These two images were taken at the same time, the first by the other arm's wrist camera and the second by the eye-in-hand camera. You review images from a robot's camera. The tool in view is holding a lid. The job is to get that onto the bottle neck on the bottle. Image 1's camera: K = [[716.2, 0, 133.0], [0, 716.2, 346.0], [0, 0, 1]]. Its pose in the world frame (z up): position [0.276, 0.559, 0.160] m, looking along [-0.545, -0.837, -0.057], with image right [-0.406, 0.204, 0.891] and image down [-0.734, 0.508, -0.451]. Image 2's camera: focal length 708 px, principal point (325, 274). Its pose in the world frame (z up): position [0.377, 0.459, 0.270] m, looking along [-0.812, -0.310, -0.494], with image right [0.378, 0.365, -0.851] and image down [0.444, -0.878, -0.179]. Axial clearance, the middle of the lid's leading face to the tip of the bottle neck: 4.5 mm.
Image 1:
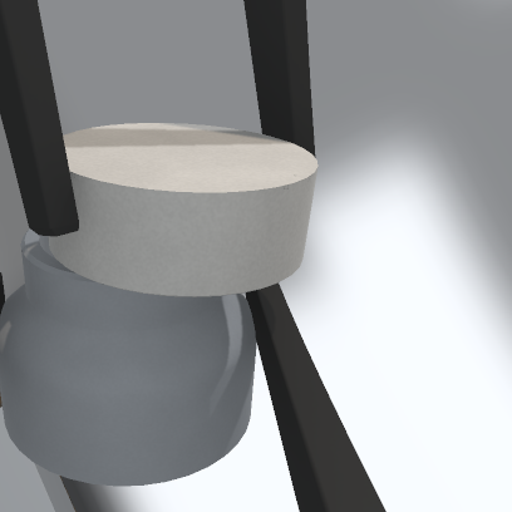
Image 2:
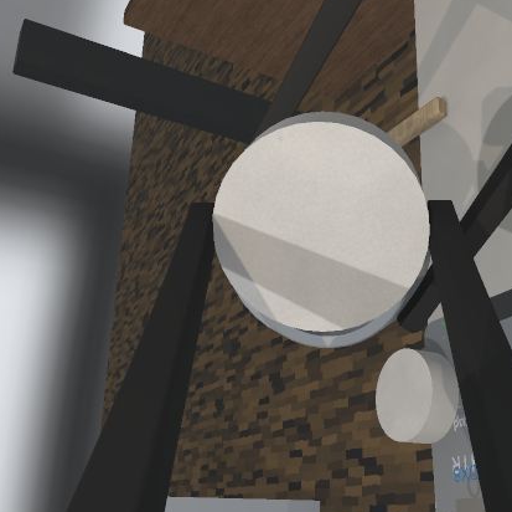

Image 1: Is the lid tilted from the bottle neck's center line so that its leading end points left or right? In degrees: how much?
Left, 3°
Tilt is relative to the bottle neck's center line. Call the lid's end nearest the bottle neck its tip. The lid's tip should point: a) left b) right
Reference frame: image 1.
b
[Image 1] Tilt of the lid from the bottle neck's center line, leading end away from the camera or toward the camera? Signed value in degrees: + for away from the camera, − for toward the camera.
-2
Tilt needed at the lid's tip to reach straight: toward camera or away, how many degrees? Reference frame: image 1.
Away, 2°
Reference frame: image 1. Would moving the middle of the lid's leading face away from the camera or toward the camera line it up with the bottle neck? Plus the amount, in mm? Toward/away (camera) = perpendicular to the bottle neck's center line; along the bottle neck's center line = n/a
Away, 16.7 mm
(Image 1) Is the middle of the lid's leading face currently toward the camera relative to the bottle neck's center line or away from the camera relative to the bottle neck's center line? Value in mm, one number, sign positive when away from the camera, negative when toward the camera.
-16.7
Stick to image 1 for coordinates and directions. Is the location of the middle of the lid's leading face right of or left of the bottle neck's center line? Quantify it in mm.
Right, 12.7 mm
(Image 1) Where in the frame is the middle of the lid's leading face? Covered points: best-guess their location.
(175, 243)
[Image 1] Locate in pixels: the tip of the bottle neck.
(122, 234)
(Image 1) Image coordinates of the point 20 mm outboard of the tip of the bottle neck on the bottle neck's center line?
(120, 156)
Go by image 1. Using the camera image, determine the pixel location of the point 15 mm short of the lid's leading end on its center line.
(179, 179)
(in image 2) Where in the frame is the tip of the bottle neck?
(328, 273)
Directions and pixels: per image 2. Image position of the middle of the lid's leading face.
(324, 211)
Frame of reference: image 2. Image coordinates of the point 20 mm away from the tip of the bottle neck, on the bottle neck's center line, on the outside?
(329, 297)
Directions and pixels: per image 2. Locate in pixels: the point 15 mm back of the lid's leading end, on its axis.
(321, 225)
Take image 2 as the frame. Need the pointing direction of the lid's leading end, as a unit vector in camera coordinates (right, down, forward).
[0.06, -0.34, 0.94]
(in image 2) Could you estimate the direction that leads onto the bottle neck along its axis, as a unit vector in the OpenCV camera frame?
[-0.01, -0.34, 0.94]
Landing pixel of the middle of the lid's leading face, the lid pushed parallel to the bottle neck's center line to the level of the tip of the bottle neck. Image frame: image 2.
(324, 208)
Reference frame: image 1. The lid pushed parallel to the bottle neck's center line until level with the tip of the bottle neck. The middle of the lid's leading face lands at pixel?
(175, 261)
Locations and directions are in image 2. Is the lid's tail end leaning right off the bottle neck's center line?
No
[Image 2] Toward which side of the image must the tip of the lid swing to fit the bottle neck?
Left
